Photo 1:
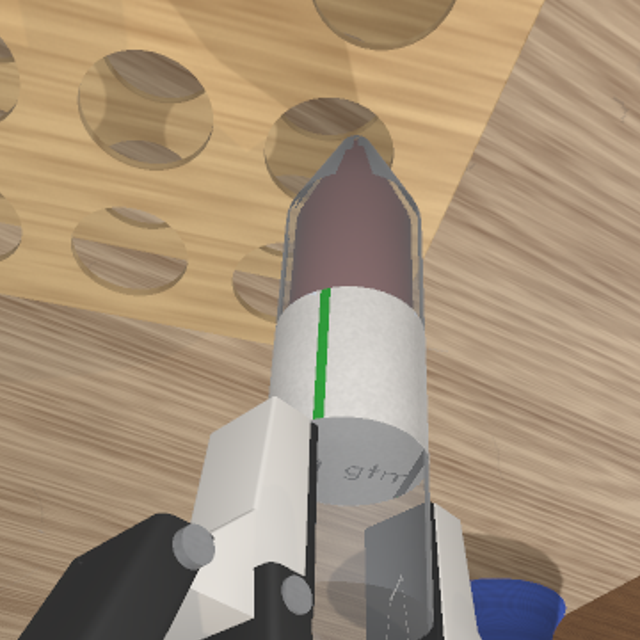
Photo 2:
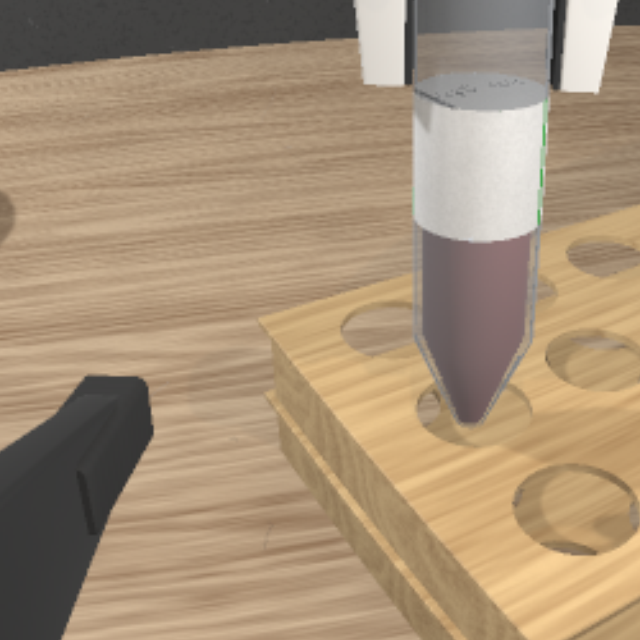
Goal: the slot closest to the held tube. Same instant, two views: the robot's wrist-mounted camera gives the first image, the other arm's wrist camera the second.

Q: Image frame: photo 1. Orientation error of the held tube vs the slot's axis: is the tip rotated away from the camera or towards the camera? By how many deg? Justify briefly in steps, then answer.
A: Tip at (356, 148)
50 mm back along its center line: (349, 334)
If it were straight, that would be at (358, 324)
The difference has a component of 10.5 px away from the camera
At about 4.09 px/mm, that's 10.5 / 4.09 = 2.6 mm
Its tail end leans asin(2.6 / 50) = 3° that way, so its tip points towards the camera
Answer: 3° towards
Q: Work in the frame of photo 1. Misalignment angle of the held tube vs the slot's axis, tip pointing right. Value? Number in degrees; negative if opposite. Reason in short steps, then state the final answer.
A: Tip at (356, 148)
50 mm back along its center line: (349, 334)
If it were straight, that would be at (358, 324)
The difference has a component of 8.9 px left
At about 5.86 px/mm, that's 8.9 / 5.86 = 1.5 mm
Its tail end leans asin(1.5 / 50) = 2° that way, so its tip points right
Answer: +2
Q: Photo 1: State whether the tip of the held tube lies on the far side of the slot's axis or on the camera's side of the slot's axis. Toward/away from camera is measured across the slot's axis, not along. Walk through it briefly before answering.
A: Photo 1: tip at (356, 148), slot at (328, 156)
Photo 2: tip at (469, 419), slot at (474, 408)
Let g be the gap along the axis, d the offset away from photo 1's camera, and s the offset to the right in photo 1
s ≈ 5.6 mm
In photo 1 it looks -1.6 mm out along the axis: 0.58 g + 0.82 d - 0.02 s = -1.6
In photo 2 it looks -0.9 mm across the axis (right is positive): -0.8 d - 0.61 s = -0.9
Solving: g = 1.9 mm, d = -3.1 mm
Answer: camera's side
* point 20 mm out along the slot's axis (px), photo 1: (327, 218)
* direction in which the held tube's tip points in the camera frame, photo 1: [0.05, -0.82, 0.57]
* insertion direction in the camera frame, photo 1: [0.02, -0.79, 0.61]
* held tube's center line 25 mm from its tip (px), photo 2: (473, 325)
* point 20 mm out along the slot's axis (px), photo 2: (479, 338)
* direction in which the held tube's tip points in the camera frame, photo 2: [-0.01, 0.90, 0.43]
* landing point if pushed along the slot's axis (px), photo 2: (469, 426)
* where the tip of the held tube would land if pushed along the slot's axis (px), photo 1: (356, 142)
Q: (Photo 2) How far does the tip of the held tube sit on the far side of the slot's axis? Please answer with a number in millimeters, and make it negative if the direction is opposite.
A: -6.4
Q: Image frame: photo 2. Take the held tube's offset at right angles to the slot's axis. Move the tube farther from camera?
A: Yes
